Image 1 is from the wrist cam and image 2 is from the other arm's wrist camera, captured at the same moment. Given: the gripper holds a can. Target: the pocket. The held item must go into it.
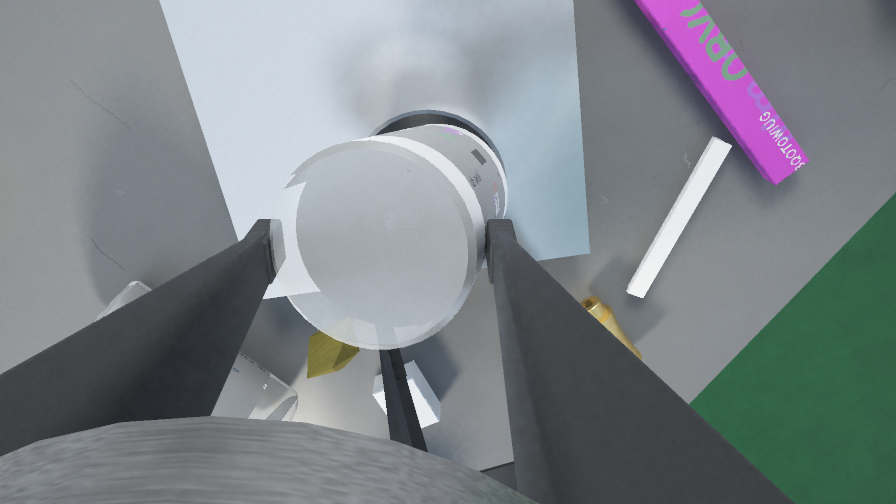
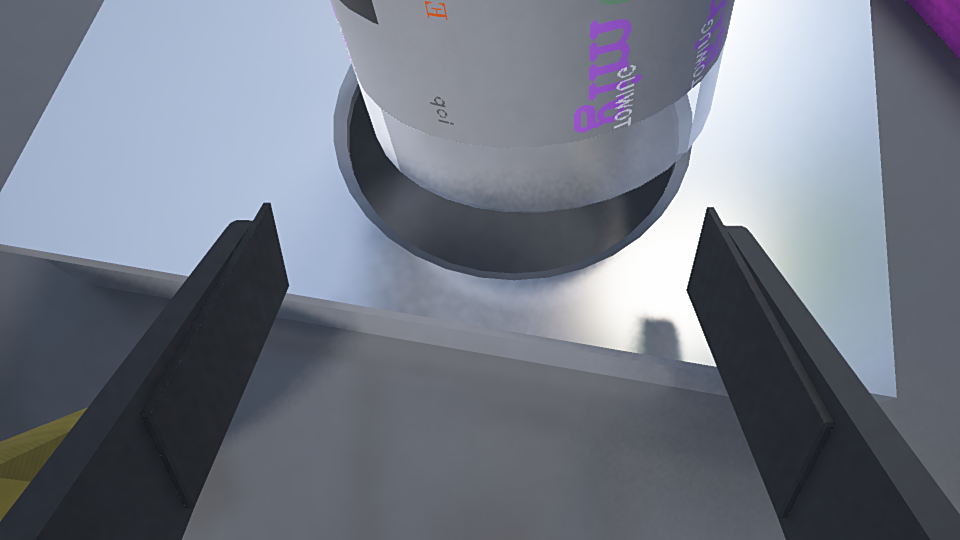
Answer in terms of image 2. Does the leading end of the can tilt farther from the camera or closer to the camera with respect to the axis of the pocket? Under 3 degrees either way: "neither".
closer
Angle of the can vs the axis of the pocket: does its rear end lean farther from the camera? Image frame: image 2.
yes
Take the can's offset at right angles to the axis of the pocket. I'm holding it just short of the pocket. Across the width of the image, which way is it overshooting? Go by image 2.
To the right.
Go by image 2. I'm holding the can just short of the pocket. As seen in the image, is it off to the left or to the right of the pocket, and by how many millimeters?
To the right, 4.3 mm
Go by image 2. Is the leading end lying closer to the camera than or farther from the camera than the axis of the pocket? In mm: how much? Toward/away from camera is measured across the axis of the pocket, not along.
1.2 mm closer
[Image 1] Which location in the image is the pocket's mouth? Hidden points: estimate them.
[428, 187]
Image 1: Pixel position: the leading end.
[439, 193]
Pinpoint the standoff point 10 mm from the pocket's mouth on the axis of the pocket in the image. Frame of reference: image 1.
[428, 196]
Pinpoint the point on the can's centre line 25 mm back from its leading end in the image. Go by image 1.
[426, 204]
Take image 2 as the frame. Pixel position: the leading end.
[537, 95]
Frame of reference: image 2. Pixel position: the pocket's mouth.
[511, 113]
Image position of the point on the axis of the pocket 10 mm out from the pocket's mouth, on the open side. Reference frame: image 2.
[513, 77]
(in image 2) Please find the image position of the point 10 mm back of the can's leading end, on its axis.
[534, 44]
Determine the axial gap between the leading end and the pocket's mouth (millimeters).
7.2
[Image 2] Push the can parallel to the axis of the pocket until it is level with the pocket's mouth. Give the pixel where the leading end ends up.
[534, 120]
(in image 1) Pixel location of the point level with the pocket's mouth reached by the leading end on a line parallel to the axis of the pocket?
[439, 188]
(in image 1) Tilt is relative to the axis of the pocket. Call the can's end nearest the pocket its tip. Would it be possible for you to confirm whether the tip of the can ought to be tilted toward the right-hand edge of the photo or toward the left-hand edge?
It ought to be tilted toward the left-hand edge.
